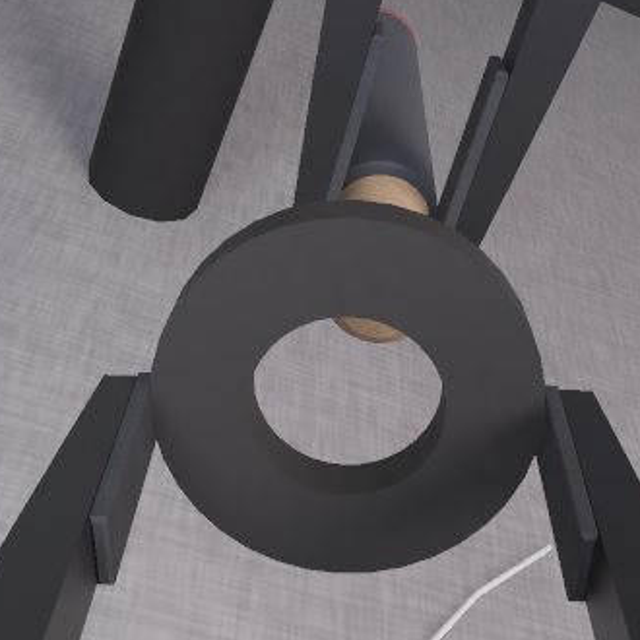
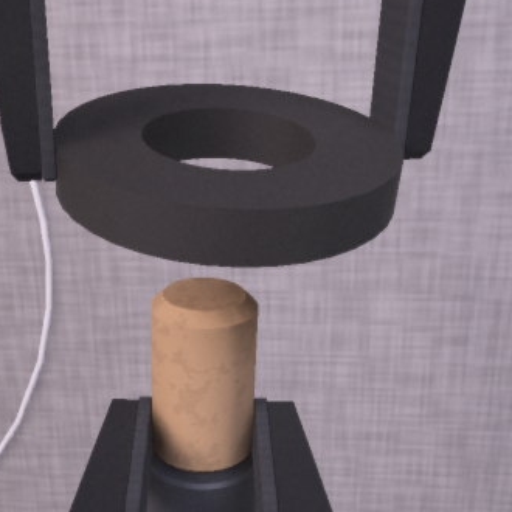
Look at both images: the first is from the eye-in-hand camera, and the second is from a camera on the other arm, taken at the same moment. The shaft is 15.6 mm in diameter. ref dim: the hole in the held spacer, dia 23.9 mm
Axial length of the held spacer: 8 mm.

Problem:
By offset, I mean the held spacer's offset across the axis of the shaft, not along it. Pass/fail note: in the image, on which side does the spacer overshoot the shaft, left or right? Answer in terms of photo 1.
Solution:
Left
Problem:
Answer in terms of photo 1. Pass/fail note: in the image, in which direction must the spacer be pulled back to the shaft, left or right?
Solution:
Right
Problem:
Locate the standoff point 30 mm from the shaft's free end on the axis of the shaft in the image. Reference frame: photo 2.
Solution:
(207, 76)
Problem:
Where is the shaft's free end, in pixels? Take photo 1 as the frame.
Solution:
(381, 299)
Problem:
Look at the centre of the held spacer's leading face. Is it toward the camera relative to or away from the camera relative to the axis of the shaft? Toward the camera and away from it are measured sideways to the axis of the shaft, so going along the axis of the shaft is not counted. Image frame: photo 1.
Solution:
Away
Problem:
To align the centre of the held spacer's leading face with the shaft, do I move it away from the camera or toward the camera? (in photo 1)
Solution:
Toward
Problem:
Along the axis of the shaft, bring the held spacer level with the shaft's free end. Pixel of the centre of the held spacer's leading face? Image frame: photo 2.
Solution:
(222, 278)
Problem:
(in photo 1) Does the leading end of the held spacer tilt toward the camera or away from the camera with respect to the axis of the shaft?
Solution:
Away
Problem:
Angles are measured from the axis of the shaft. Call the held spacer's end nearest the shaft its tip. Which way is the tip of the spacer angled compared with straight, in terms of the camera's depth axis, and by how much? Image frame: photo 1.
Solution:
Away from the camera, 6°
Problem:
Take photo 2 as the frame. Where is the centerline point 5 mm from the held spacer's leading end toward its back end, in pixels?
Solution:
(227, 155)
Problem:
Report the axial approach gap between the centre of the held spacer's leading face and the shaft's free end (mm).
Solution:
14 mm
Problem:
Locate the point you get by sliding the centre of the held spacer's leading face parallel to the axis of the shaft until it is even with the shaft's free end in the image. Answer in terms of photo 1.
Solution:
(349, 330)
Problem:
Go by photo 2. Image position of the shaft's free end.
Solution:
(204, 293)
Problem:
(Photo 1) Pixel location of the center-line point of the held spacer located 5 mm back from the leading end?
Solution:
(346, 399)
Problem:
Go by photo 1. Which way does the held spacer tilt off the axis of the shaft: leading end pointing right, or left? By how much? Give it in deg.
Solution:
0 degrees
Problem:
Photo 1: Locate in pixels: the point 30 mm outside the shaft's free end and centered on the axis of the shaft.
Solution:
(383, 422)
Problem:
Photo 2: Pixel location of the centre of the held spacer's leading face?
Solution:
(225, 189)
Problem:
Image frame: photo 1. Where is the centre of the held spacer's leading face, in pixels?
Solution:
(347, 382)
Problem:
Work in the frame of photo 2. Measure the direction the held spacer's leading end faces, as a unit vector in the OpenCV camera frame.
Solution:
[-0.05, 0.82, 0.57]
